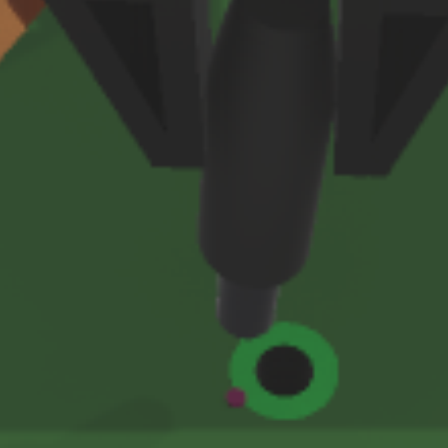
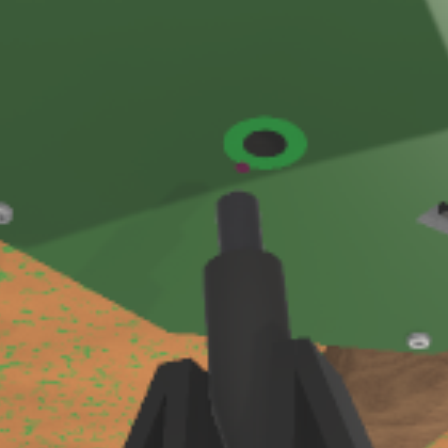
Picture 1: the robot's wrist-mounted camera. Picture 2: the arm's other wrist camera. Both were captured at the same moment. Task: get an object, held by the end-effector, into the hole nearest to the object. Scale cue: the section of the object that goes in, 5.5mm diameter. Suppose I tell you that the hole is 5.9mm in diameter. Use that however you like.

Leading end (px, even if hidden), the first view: (244, 318)
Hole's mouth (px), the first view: (284, 370)
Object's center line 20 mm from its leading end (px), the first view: (263, 161)
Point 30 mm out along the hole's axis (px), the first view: (285, 140)
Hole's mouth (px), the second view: (265, 143)
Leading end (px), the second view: (236, 199)
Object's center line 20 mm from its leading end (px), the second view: (248, 336)
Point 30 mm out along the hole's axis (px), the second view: (261, 349)
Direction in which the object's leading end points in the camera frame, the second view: [-0.10, -0.93, 0.37]
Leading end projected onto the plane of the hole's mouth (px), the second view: (238, 151)
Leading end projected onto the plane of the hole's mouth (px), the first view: (246, 370)

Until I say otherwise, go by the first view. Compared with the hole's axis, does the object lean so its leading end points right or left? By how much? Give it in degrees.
6 deg left

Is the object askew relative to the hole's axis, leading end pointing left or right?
Left

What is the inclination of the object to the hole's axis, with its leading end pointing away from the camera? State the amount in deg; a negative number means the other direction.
1
